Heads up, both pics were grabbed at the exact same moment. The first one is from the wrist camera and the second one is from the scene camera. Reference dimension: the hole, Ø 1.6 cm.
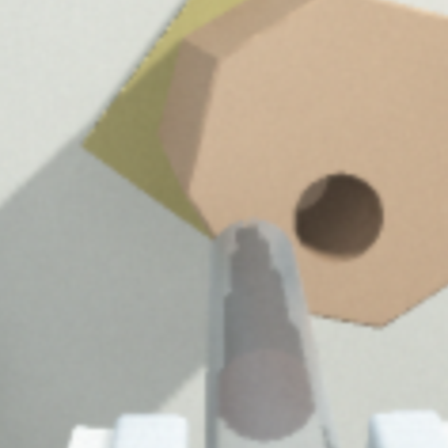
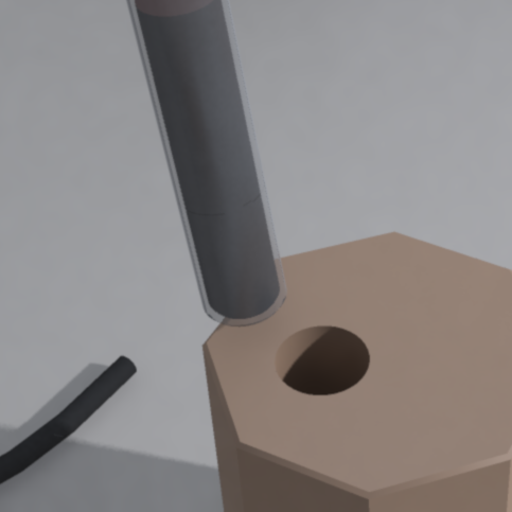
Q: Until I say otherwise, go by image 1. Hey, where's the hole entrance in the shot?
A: [338, 218]
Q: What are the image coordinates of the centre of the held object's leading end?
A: [251, 258]
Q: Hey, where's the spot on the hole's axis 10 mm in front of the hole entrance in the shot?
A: [351, 230]
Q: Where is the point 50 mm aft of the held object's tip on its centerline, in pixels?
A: [263, 367]
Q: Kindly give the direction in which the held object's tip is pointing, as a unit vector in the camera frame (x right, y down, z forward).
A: [0.00, 0.00, 1.00]
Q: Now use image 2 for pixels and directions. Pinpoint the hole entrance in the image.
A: [322, 359]
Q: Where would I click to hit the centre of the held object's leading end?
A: [245, 300]
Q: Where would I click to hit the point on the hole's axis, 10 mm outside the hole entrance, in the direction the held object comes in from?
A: [320, 318]
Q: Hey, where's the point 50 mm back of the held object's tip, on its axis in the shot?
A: [189, 51]
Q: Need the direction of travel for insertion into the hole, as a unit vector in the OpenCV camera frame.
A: [-0.02, 0.75, 0.67]
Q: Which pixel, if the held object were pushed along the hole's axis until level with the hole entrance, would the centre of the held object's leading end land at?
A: [247, 317]
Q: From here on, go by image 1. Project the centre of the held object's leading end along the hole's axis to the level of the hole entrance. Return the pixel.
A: [248, 253]
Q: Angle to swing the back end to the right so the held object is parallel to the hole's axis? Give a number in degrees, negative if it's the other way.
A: 6
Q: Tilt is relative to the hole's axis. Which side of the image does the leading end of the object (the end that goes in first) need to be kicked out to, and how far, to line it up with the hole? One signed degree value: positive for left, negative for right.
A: 6°
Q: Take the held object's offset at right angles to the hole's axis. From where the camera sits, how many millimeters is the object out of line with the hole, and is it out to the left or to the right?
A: 15.7 mm, to the left
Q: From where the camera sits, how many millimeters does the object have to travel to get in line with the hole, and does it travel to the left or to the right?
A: 15.7 mm, to the right
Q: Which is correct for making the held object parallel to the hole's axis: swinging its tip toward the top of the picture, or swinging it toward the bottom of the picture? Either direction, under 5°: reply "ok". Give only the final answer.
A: ok
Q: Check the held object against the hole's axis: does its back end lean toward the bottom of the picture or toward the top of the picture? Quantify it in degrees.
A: down, 3°
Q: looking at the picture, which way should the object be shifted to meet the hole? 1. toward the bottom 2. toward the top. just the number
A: 2
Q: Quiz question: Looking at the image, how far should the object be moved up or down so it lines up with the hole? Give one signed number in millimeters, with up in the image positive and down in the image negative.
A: +5.7 mm
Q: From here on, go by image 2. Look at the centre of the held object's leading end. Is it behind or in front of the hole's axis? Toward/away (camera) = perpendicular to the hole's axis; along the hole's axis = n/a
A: behind
